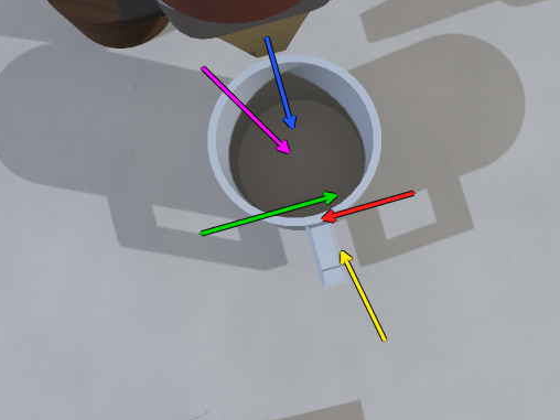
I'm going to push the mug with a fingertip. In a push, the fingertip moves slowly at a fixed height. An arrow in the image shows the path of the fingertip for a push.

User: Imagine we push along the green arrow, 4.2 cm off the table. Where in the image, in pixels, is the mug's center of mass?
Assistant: (301, 165)

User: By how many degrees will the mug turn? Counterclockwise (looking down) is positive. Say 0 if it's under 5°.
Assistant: 38
